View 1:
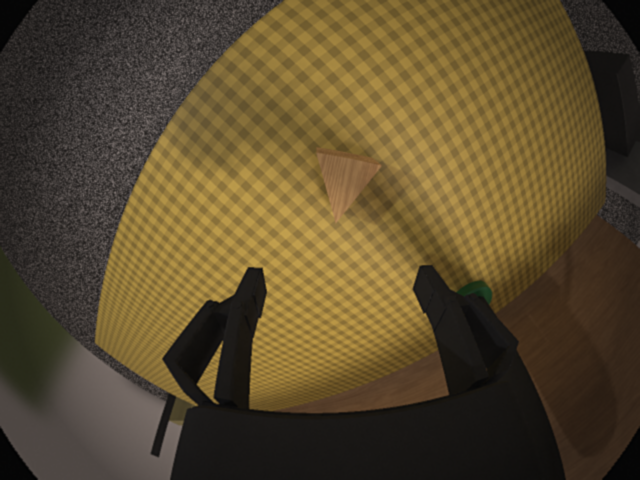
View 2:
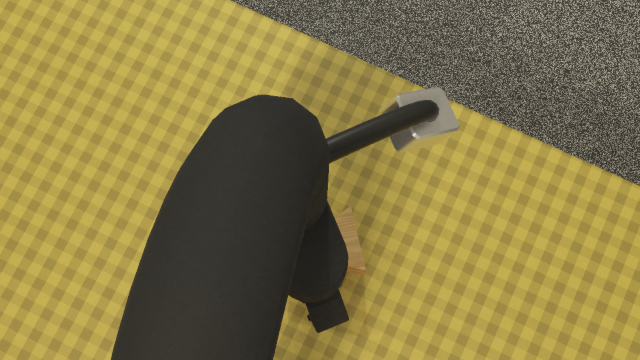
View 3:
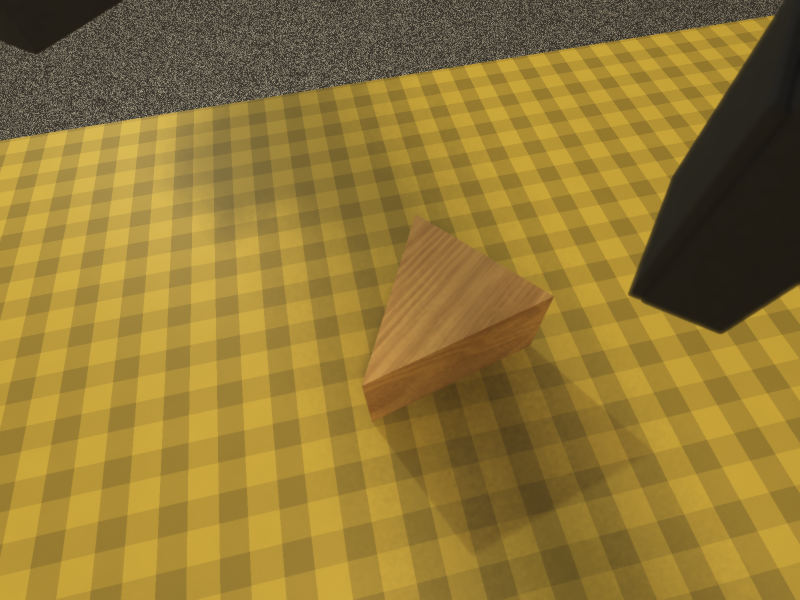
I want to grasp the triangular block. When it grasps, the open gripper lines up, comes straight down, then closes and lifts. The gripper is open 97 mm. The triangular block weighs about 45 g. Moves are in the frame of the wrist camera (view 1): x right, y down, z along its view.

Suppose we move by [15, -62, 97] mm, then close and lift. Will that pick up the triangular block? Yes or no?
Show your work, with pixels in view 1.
Open fingertips: [301, 204] and [392, 205]
Their height above the table: 17 mm
Way in: clear.
The fingers overlap it by 21 mm from their tips.
Width at the pads: 17 mm
Once gripped, the pads press on it about 25° from head-on.
Weight: about 45 g
Center of mass: [342, 176], 31 mm horizontally from the middle of where it's gripped
The pads can hold that.
Answer: Yes
